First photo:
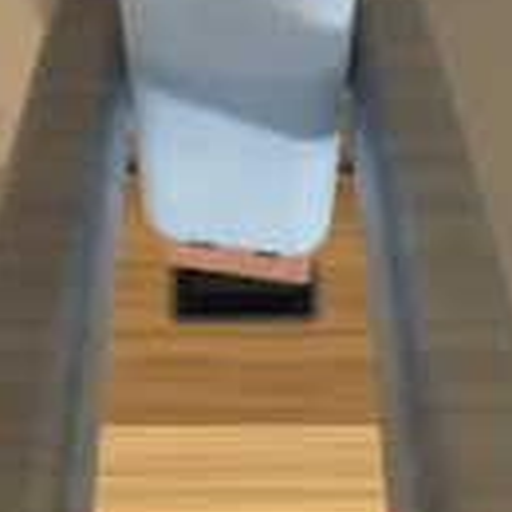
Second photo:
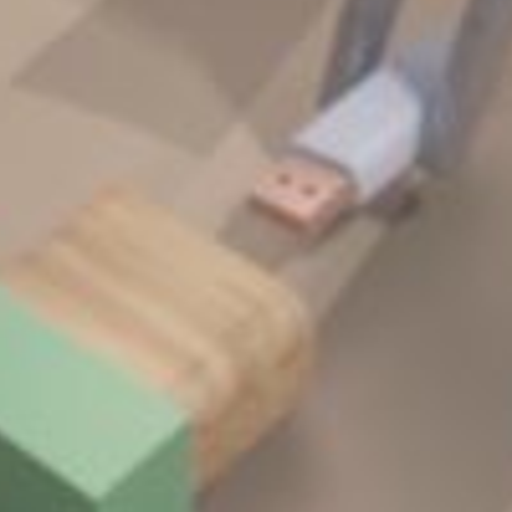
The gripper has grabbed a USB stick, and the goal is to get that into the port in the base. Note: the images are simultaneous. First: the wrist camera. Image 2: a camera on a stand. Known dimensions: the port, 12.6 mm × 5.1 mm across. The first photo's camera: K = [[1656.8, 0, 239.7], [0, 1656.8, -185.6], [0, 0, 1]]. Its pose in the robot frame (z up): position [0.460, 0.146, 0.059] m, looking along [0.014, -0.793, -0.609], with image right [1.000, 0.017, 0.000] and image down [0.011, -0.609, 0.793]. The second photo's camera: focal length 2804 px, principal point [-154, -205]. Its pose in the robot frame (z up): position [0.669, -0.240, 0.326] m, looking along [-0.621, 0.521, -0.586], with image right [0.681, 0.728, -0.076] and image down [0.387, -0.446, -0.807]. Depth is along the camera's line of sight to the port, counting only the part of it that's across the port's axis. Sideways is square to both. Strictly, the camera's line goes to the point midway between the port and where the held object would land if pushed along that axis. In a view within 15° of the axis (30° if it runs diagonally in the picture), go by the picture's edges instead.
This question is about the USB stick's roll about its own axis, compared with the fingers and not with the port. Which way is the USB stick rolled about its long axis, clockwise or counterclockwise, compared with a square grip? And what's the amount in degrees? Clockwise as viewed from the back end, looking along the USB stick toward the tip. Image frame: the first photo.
Clockwise, 8.7 deg

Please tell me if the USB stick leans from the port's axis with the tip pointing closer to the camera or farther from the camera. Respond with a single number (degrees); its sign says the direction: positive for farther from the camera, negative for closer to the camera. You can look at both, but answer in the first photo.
0.0

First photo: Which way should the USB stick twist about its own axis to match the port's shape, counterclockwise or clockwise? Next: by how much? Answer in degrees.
Counterclockwise, 8.7 deg

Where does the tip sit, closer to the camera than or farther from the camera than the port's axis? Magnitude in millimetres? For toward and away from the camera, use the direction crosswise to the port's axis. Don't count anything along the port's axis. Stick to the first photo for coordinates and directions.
Closer, 3.4 mm

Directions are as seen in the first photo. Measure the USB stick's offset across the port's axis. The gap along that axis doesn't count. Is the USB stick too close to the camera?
Yes.
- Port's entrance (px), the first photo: [244, 290]
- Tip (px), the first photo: [240, 249]
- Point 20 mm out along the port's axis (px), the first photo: [245, 199]
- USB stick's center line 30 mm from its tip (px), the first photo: [240, 76]
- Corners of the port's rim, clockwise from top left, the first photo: [177, 264], [311, 264], [313, 317], [176, 317]
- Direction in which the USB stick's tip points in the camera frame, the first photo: [0.00, 0.61, 0.79]
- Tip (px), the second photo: [275, 215]
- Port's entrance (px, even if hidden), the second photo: [205, 291]
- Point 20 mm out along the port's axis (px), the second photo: [286, 223]
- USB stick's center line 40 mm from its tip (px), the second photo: [426, 88]
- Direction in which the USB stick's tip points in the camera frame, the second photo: [-0.72, 0.45, -0.53]
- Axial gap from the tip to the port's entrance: 17.7 mm
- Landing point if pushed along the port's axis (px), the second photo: [203, 275]
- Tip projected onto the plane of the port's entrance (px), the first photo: [240, 326]
